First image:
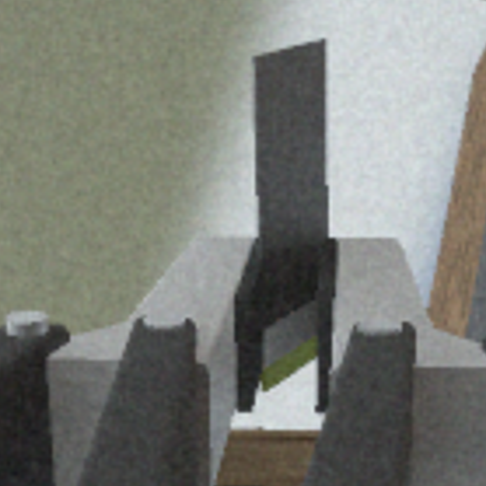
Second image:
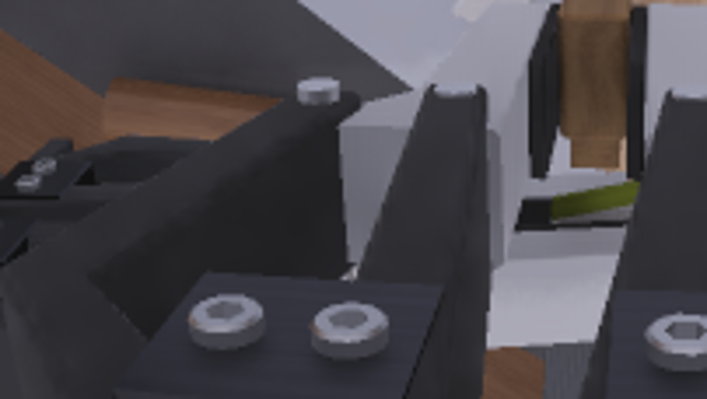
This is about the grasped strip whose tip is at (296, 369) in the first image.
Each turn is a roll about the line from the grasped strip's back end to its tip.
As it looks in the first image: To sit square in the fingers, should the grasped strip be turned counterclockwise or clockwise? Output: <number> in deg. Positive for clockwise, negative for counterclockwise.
-30
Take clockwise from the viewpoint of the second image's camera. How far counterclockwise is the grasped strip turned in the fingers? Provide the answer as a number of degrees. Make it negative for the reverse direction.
30
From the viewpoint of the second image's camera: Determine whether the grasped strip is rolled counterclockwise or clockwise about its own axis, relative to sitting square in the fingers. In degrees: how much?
30° counterclockwise
